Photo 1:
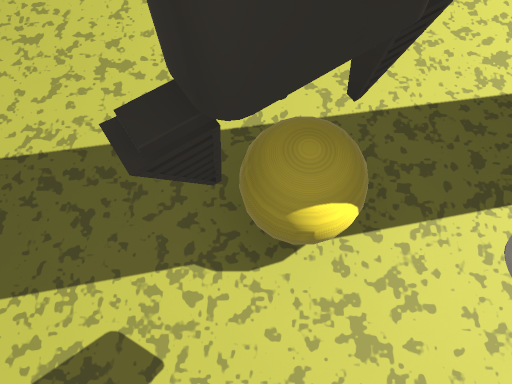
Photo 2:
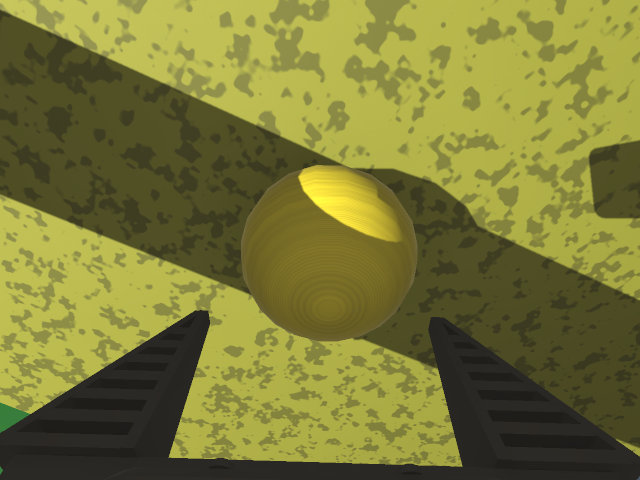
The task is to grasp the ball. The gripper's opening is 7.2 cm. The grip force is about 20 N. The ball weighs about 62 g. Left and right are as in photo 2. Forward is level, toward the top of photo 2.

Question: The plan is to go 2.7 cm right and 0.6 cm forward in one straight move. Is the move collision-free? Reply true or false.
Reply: false
